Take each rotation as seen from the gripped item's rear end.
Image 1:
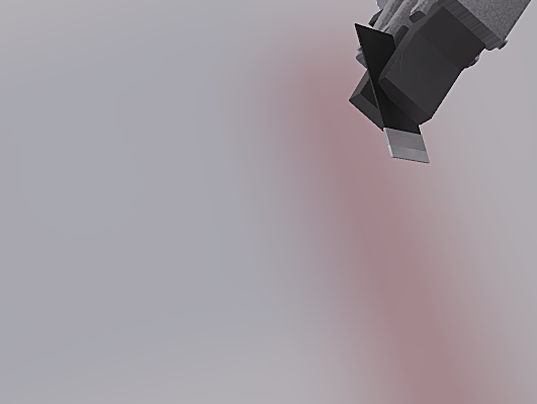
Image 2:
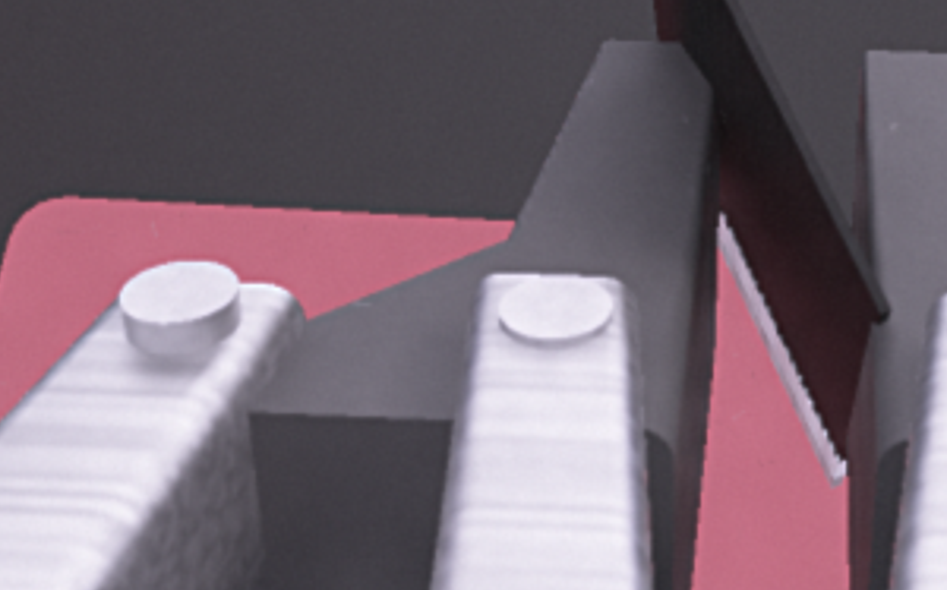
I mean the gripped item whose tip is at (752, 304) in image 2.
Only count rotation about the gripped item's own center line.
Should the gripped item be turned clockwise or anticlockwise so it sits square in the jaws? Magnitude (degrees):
Clockwise, 27°
